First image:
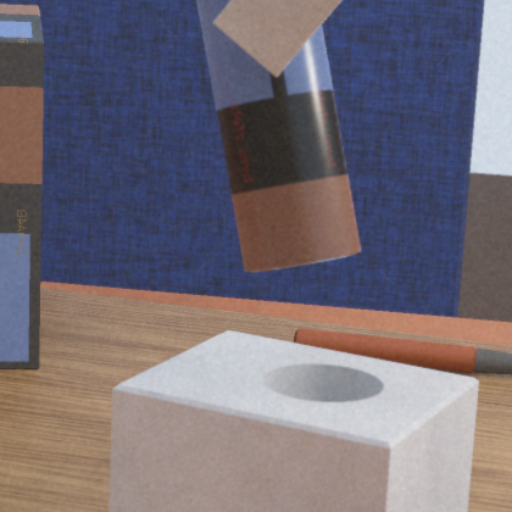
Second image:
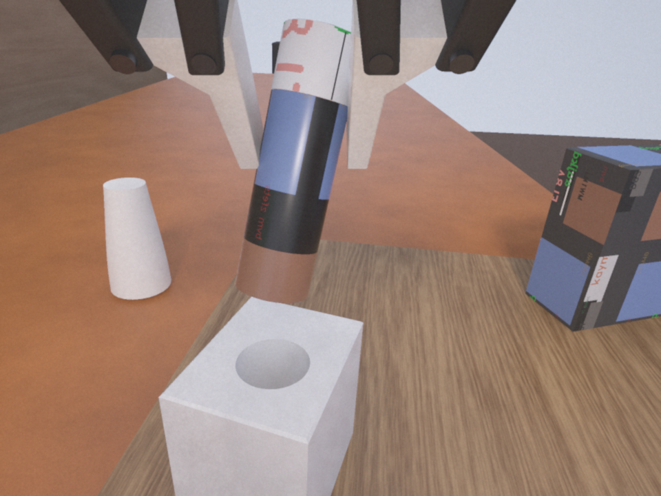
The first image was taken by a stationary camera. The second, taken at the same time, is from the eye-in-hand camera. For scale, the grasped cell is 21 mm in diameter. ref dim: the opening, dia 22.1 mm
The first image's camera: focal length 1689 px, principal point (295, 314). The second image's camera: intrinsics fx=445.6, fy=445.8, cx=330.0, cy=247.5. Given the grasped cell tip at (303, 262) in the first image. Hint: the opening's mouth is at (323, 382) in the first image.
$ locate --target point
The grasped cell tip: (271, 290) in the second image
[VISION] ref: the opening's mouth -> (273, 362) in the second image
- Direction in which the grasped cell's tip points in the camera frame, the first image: [0.17, 0.98, 0.07]
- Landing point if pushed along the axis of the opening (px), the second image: (272, 351)
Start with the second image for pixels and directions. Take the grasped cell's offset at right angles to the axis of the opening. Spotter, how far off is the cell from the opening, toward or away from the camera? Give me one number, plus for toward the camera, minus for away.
-5 mm
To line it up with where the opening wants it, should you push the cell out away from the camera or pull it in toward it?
Pull in
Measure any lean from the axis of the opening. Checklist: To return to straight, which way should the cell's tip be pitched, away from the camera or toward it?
The tip should be pitched 13° away from the camera.
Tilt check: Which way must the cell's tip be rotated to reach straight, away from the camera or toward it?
The tip must be rotated 13° away from the camera.
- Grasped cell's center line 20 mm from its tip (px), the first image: (283, 151)
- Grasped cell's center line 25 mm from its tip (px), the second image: (289, 205)
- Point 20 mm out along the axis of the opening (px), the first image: (330, 276)
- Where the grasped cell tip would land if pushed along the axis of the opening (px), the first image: (296, 381)
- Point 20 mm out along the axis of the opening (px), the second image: (272, 306)
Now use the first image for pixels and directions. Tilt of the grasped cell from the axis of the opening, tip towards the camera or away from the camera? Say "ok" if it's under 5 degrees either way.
Towards
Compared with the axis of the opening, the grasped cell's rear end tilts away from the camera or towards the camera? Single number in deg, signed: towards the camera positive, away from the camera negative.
-12
